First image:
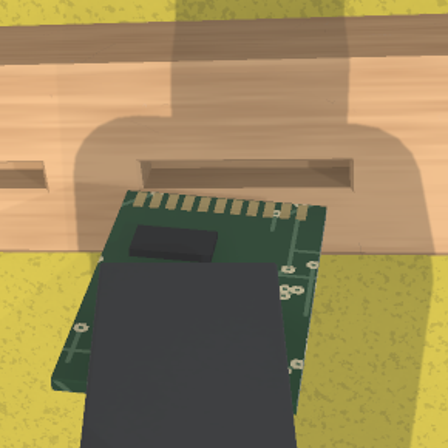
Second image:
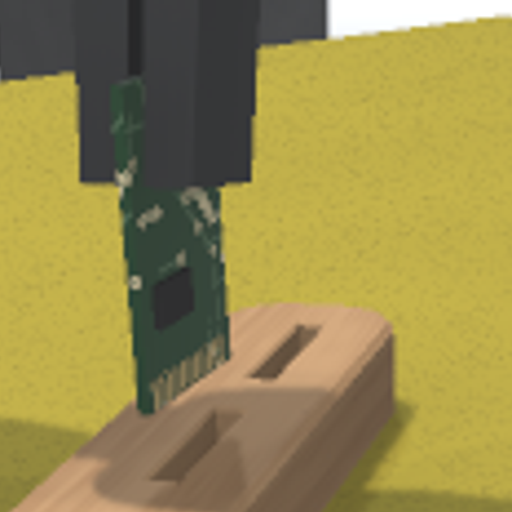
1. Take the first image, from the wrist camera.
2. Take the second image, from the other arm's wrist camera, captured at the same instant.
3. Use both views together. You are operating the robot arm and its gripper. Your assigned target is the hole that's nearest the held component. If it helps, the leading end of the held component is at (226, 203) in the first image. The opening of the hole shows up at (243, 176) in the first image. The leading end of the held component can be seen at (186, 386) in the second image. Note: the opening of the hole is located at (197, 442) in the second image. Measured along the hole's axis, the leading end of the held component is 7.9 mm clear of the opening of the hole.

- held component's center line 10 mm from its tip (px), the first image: (214, 244)
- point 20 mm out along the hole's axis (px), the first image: (220, 259)
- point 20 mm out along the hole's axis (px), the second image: (188, 291)
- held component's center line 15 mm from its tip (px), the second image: (177, 270)
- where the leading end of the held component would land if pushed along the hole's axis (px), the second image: (190, 445)
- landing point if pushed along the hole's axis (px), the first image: (235, 172)
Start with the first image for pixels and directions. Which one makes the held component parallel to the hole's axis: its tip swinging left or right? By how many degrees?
0.3° right
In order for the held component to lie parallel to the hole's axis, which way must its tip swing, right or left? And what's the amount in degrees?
0.3° right
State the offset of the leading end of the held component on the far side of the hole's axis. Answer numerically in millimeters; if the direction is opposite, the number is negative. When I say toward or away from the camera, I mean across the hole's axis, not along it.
-0.3
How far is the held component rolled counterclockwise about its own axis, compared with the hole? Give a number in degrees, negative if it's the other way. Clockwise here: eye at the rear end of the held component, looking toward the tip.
-5.7
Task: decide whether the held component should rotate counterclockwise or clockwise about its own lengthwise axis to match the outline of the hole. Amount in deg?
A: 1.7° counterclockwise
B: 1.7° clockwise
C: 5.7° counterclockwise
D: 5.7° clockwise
C
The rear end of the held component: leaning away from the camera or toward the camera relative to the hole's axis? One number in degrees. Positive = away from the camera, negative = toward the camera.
-1.2
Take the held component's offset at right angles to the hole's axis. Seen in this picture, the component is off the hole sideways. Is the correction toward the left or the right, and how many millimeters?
Toward the right, 1.2 mm
